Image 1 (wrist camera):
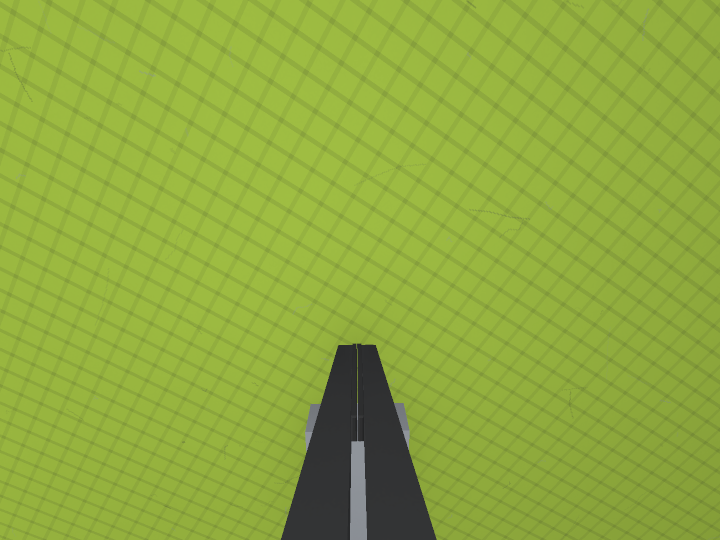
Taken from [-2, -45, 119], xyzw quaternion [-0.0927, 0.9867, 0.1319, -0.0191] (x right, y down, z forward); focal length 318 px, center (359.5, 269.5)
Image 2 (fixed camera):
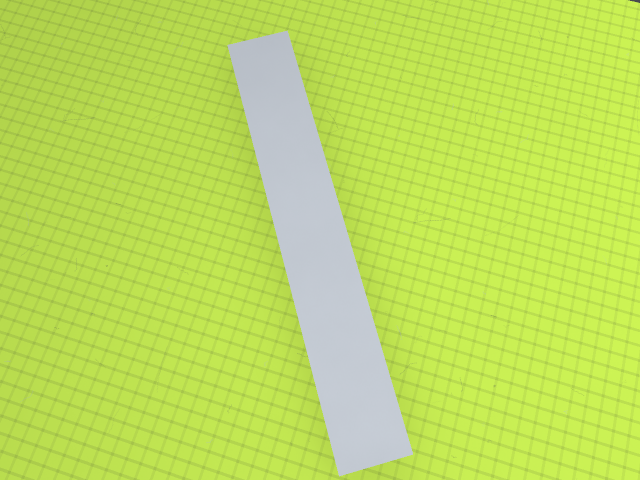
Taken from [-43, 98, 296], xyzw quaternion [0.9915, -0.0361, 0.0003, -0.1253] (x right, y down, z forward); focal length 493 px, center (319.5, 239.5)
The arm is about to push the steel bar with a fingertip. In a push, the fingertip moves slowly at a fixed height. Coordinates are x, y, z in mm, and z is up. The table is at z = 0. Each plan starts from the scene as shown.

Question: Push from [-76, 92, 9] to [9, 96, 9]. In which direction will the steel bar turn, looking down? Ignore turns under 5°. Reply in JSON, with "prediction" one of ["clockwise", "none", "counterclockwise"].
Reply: {"prediction": "counterclockwise"}

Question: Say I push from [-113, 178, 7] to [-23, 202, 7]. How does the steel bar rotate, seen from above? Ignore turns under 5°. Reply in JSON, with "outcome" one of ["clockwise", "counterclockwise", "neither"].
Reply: {"outcome": "clockwise"}

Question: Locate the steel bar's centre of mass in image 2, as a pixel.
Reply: [310, 231]

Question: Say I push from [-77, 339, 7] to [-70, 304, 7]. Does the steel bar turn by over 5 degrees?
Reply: No.

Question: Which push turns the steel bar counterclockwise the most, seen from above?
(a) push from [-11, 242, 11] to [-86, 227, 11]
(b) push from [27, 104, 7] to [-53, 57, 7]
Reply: (a)

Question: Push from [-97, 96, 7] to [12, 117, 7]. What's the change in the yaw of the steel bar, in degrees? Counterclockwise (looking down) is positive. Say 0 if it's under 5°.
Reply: 27

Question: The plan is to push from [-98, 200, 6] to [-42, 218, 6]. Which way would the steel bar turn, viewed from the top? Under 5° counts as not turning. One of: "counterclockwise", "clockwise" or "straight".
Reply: clockwise

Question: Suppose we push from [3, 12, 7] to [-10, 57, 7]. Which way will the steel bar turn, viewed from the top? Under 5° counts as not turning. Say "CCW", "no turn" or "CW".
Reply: no turn

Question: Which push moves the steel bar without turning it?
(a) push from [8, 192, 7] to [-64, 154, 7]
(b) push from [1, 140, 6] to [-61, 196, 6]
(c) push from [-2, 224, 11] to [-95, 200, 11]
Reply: (b)

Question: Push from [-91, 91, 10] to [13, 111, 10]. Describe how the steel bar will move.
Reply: It slides, and turns counterclockwise by about 25° (seen from above).
